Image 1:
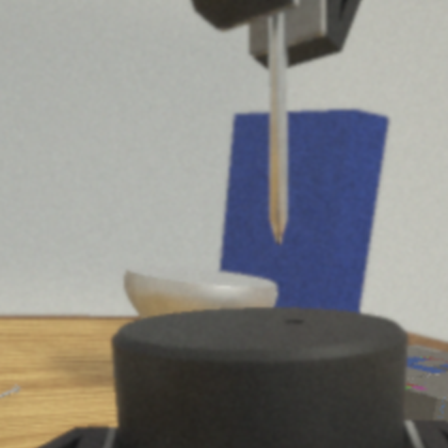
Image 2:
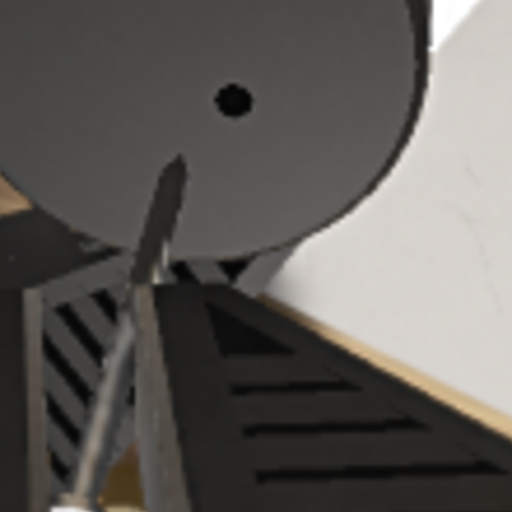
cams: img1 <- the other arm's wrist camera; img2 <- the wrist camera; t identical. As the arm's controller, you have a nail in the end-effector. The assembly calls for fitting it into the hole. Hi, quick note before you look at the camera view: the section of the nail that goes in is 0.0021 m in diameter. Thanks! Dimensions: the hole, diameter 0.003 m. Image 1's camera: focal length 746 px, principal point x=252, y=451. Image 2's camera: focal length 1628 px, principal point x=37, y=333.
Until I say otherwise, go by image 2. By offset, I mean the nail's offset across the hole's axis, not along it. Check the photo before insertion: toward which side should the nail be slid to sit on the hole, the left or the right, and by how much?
The right, 2.8 mm
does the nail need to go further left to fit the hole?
no
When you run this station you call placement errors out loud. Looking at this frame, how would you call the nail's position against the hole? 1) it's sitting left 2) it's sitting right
1
